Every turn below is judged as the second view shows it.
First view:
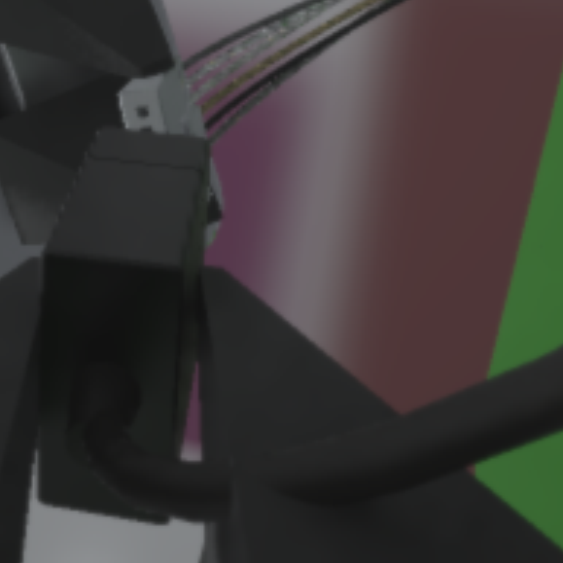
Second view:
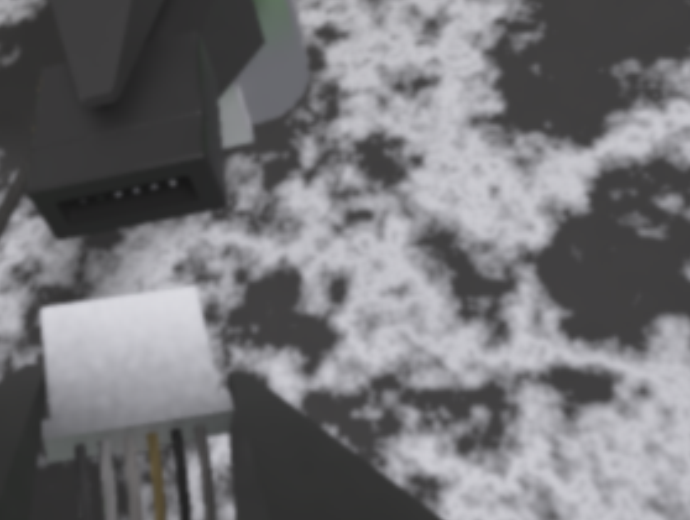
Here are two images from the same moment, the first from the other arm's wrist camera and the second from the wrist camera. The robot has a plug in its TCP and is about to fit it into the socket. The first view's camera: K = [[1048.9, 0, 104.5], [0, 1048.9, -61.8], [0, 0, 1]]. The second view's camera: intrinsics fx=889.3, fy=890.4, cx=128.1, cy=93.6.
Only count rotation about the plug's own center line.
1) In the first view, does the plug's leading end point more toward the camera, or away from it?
Toward
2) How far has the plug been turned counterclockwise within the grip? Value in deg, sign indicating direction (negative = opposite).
3
